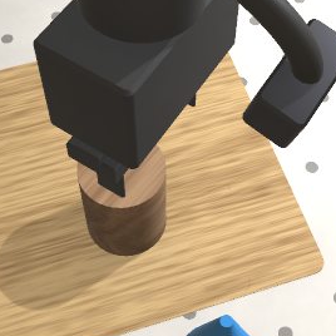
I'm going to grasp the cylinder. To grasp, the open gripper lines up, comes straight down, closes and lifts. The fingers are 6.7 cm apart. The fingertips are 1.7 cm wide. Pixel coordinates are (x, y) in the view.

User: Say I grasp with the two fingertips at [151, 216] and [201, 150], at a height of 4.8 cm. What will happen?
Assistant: A finger hits the cylinder on the way in.
